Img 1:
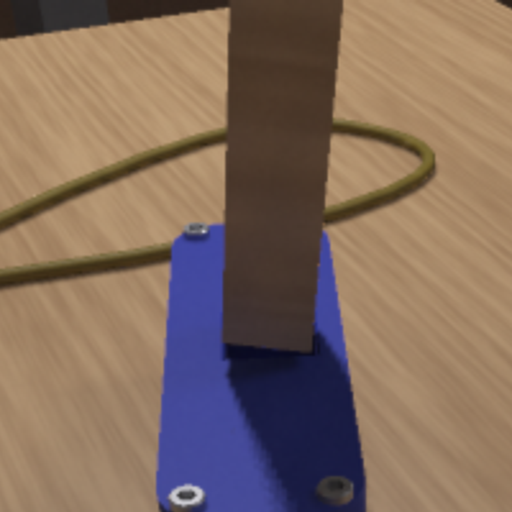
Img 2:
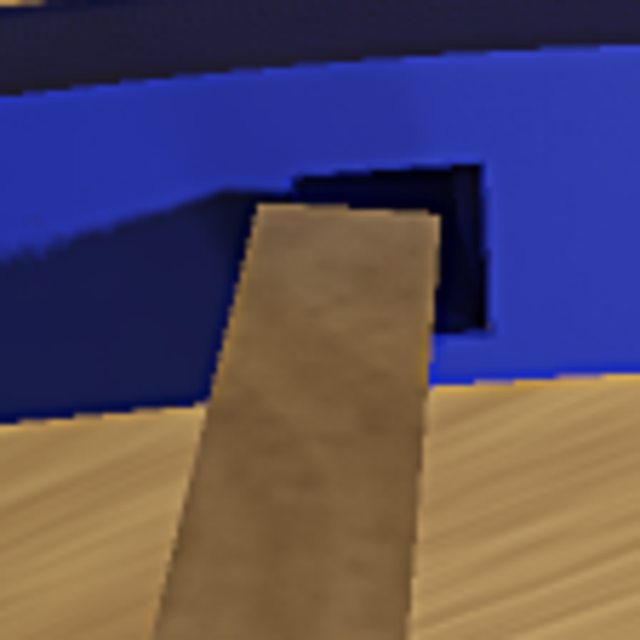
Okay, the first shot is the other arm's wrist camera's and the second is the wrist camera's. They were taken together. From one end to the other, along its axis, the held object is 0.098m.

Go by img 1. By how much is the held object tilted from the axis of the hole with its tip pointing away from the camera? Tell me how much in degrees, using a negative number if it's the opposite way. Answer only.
7

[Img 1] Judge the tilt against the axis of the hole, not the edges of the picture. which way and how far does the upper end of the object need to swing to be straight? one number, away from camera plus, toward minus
+7°

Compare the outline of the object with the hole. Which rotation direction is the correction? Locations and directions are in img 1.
Counterclockwise

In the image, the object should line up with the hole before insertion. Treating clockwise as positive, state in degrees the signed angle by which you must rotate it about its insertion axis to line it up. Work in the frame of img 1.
-6°

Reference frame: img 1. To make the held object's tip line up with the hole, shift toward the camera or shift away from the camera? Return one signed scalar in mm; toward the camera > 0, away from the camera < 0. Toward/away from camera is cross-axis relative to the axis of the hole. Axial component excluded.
-5

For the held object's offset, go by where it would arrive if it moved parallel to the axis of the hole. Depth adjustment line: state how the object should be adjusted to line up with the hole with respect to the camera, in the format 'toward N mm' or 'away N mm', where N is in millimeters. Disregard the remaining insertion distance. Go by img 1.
away 5 mm

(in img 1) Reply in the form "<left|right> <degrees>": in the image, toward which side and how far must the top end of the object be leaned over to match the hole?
left 7

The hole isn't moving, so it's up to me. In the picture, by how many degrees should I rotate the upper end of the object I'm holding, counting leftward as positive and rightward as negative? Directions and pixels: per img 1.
7°
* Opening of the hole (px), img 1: [269, 333]
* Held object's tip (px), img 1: [270, 323]
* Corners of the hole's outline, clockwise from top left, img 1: [223, 313], [312, 308], [317, 353], [223, 358]
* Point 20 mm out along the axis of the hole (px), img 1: [261, 238]
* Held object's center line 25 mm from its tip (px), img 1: [276, 206]
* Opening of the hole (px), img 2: [392, 257]
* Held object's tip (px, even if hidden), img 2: [346, 282]
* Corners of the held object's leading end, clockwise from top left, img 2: [264, 204], [435, 216], [425, 357], [263, 346]
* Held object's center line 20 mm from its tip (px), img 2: [329, 395]
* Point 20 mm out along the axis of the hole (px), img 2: [406, 341]
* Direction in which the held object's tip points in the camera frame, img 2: [0.11, -0.71, 0.69]
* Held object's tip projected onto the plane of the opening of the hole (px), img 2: [344, 264]
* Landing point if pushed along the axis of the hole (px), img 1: [271, 344]
